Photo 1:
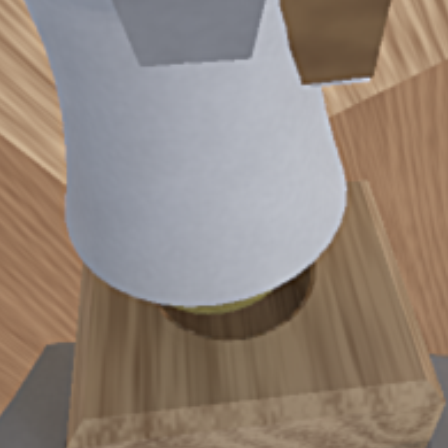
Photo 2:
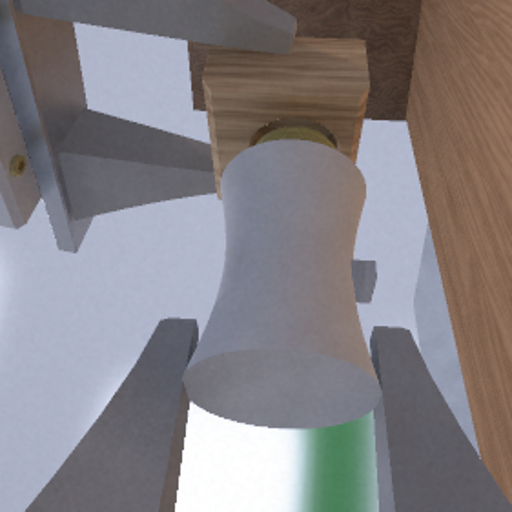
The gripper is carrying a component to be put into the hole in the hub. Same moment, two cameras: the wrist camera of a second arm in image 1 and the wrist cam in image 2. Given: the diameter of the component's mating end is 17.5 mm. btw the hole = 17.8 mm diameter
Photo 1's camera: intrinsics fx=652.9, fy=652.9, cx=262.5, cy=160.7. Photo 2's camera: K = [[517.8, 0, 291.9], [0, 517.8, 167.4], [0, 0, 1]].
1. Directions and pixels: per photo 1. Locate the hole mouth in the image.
(231, 265)
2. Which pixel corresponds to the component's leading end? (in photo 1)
(215, 247)
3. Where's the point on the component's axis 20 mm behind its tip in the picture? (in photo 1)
(194, 104)
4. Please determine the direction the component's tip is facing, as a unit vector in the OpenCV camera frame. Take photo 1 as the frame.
[0.04, 0.71, 0.70]
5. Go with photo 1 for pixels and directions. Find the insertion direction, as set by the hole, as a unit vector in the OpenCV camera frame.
[-0.02, 0.73, 0.68]
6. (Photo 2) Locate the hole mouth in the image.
(294, 151)
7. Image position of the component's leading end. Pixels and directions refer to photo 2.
(295, 157)
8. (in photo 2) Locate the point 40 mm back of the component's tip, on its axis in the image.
(283, 348)
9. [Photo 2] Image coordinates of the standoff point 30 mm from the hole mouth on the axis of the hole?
(290, 281)
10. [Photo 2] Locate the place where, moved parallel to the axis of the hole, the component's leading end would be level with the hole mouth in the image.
(295, 146)
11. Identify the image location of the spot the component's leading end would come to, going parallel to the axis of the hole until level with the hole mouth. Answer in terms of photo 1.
(216, 266)
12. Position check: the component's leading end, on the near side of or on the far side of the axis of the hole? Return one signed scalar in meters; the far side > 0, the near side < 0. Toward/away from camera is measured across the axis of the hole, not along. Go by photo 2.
-0.0017
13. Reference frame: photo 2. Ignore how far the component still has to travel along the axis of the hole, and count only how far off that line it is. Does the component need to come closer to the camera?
No.
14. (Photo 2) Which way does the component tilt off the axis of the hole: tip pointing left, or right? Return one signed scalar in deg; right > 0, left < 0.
1.0
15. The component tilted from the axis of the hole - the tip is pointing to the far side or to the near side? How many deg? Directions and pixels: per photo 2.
far side, 3.3 degrees
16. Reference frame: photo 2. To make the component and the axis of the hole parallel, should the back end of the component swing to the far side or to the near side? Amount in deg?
far side, 3.3 degrees
